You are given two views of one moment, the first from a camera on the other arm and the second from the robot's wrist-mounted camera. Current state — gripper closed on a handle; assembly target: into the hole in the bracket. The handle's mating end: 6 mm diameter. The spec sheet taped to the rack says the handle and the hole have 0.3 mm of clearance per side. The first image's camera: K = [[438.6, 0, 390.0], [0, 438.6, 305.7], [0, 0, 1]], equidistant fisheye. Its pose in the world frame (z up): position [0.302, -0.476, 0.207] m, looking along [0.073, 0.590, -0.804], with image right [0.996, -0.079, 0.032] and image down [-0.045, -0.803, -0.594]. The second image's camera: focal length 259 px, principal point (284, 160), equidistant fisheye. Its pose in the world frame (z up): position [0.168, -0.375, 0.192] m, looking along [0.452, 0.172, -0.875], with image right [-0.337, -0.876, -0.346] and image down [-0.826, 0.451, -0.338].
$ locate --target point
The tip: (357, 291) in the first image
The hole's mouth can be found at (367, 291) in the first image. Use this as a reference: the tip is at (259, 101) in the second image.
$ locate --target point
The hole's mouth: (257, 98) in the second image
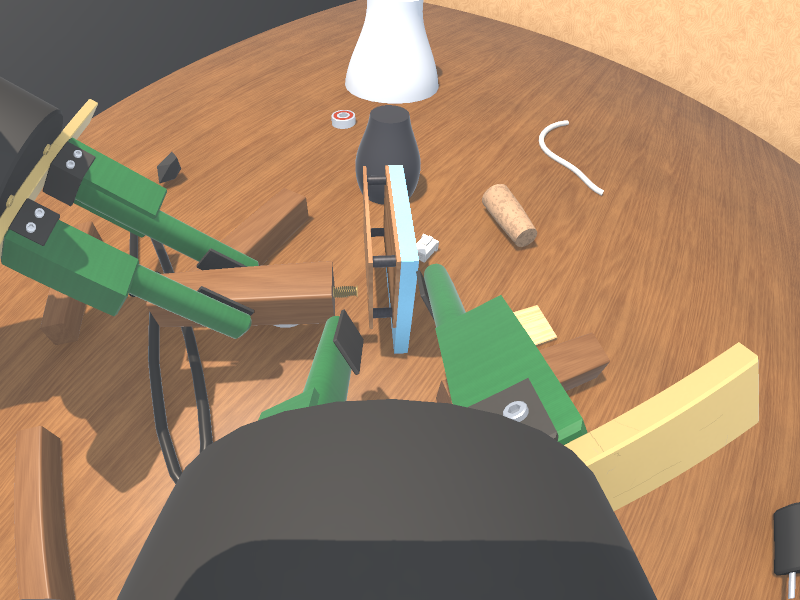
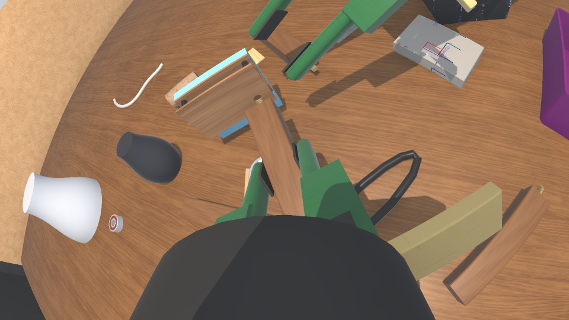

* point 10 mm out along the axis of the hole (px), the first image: (347, 292)
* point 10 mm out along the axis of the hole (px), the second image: (261, 107)
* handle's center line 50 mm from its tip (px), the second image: (280, 153)
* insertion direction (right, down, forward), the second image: [-0.34, -0.83, 0.45]
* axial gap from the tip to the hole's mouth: 5 mm
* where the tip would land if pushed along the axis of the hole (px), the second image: (257, 97)
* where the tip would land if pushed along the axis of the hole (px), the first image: (367, 290)

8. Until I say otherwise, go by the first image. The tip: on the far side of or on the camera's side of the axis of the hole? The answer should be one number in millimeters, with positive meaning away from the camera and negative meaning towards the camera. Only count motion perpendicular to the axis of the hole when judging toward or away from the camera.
-1

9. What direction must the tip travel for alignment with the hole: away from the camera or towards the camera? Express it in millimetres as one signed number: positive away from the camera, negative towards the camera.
1
